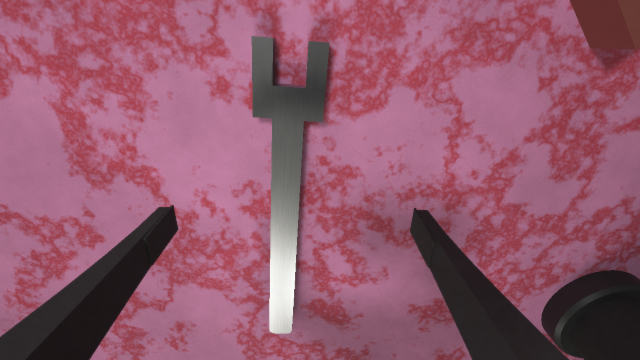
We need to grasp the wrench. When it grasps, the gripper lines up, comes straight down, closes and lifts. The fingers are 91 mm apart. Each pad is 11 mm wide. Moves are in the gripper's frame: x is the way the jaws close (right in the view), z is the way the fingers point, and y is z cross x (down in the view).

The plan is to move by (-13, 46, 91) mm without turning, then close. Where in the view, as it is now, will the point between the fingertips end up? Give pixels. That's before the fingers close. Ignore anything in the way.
(285, 204)

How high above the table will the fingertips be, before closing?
7 mm

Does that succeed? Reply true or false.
true

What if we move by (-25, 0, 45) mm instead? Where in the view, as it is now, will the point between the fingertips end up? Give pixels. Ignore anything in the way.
(251, 171)

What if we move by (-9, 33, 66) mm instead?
(287, 206)
